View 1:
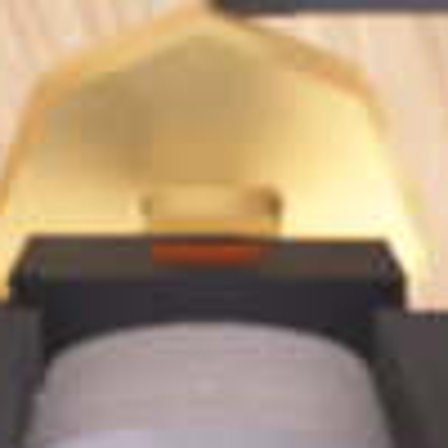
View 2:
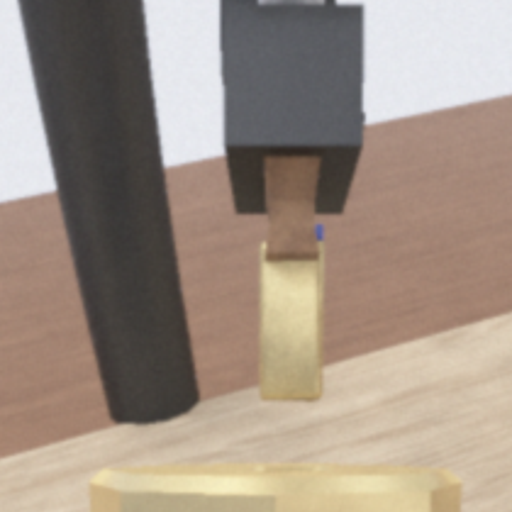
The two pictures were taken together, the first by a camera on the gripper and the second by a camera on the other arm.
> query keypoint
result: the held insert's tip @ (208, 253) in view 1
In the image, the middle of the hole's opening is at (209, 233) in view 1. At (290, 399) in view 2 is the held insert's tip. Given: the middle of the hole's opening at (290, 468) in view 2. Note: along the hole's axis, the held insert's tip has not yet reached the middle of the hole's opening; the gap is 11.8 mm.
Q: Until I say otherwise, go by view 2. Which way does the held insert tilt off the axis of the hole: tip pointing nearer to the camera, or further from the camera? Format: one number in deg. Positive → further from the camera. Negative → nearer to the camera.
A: -0.3
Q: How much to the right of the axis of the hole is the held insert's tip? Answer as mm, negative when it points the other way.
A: -0.1
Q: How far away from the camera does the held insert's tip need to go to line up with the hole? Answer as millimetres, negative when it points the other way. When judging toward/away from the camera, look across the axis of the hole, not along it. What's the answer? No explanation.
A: -0.3
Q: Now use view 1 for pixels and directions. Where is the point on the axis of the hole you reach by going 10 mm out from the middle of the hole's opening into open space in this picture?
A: (210, 249)
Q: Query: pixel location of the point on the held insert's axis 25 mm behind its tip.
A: (208, 301)
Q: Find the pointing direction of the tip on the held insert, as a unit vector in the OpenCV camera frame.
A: [-0.01, -0.26, 0.97]
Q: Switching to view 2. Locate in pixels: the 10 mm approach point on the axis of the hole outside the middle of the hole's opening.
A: (290, 410)
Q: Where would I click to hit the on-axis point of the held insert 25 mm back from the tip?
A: (290, 248)
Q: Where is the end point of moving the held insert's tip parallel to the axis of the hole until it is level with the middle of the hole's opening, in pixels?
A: (290, 468)
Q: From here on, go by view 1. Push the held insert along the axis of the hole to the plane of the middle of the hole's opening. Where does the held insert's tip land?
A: (207, 234)
